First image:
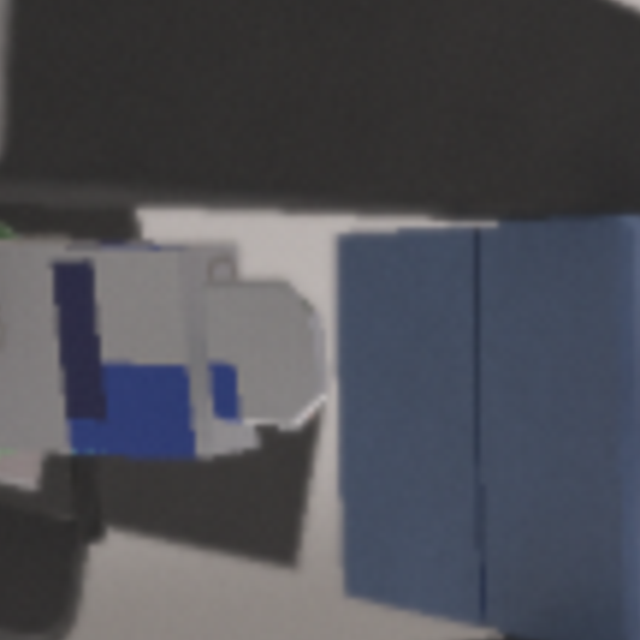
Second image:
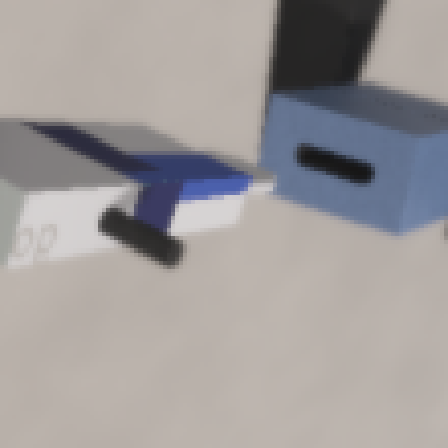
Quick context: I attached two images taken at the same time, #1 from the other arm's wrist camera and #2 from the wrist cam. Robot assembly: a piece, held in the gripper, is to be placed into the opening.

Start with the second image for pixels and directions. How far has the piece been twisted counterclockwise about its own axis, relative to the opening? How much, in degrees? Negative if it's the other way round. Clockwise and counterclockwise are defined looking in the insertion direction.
-6
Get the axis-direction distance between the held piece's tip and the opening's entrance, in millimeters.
11.4
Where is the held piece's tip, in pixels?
[255, 169]
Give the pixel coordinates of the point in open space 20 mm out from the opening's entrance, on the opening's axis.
[231, 188]
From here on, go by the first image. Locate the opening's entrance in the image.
[425, 411]
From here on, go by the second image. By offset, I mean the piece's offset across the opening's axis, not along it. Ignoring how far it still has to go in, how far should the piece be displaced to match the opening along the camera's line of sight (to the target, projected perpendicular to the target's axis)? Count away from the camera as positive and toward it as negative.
-2.2 mm
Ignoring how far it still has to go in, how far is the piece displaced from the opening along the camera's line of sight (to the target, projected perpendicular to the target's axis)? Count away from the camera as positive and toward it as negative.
+2.2 mm
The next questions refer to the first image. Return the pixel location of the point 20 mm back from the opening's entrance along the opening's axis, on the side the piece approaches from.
[254, 397]
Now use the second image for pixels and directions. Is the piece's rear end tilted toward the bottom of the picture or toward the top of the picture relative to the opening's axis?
up
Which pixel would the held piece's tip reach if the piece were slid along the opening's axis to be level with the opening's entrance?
[311, 157]
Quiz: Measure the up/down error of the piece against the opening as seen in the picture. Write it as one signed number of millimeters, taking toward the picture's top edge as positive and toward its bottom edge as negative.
+1.2 mm
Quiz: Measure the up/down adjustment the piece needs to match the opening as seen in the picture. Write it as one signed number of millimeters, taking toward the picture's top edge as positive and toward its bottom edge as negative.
-1.2 mm
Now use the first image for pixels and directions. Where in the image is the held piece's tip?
[320, 354]
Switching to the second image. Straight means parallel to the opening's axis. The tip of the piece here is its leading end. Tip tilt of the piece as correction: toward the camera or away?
As correction, the tip should be tilted 2° toward the camera.
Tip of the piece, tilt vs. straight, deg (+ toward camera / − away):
-2°
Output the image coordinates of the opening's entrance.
[333, 164]
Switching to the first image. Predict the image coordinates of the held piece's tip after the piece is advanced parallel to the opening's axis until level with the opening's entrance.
[424, 358]
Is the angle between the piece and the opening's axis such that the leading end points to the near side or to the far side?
far side
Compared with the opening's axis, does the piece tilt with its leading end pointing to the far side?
yes
